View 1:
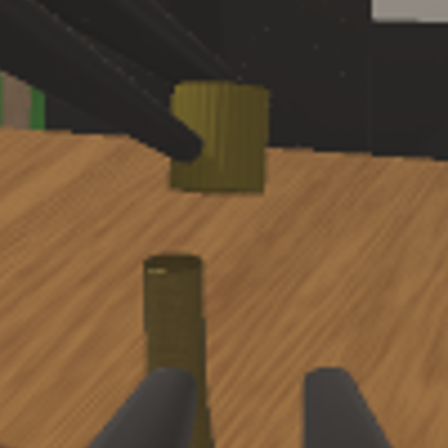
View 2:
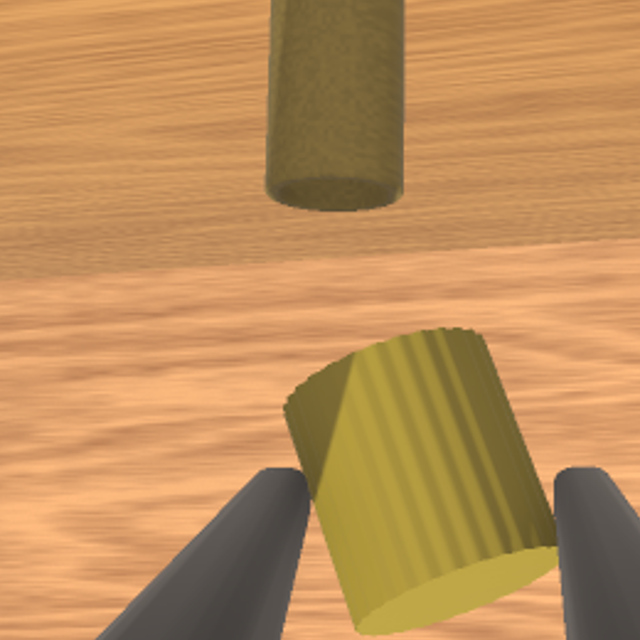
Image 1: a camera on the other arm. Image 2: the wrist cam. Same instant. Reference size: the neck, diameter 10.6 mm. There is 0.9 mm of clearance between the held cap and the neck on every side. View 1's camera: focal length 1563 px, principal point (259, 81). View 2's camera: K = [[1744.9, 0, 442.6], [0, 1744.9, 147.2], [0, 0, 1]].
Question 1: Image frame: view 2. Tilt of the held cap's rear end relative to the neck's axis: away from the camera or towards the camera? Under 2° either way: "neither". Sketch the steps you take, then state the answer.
If it were straight, the held cap would be seen about 81° from end-on
It's seen about 72° from end-on
Its rear end leans 81 - 72 = 9° towards the camera, so its leading end points away from the camera
=> Towards
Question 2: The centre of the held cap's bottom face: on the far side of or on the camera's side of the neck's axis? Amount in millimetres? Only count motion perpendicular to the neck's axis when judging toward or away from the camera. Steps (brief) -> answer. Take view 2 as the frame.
View 2: leading end at (384, 377), neck at (334, 194)
View 1: leading end at (216, 191), neck at (173, 262)
Let g be the gap along the axis, d the offset away from view 2's camera, and s the offset to the right in view 2
s ≈ 4.1 mm
In view 2 it looks 14.1 mm out along the axis: 0.96 g + 0.26 d = 14.1
In view 1 it looks 7.6 mm across the axis (right is positive): 0.78 d + 0.63 s = 7.6
Solving: g = 12.9 mm, d = 6.4 mm
=> Far side, 6.4 mm
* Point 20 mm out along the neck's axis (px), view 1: (171, 150)
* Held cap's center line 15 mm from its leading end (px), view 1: (221, 104)
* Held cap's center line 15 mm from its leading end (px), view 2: (450, 559)
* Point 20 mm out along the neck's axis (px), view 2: (329, 459)
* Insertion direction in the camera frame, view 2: [0.00, -0.96, 0.29]
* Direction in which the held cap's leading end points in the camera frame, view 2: [-0.34, -0.85, 0.41]
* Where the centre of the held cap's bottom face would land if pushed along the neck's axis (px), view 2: (386, 216)
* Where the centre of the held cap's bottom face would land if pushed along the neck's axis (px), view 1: (217, 262)
